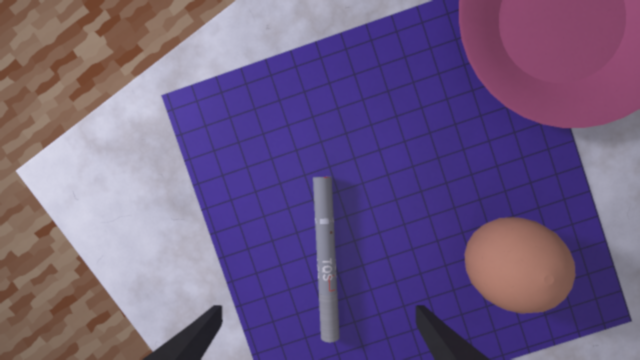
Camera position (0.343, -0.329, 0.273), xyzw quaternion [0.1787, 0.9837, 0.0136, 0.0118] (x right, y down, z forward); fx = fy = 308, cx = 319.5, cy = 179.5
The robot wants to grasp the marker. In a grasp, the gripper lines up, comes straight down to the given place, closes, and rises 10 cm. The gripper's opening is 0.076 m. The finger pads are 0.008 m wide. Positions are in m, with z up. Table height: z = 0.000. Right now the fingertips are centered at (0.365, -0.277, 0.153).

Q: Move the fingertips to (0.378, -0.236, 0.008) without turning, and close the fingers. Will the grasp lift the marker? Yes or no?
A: Yes

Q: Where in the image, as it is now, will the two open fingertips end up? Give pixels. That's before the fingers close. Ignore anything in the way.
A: (281, 284) and (368, 284)

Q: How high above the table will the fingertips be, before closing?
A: 0.008 m
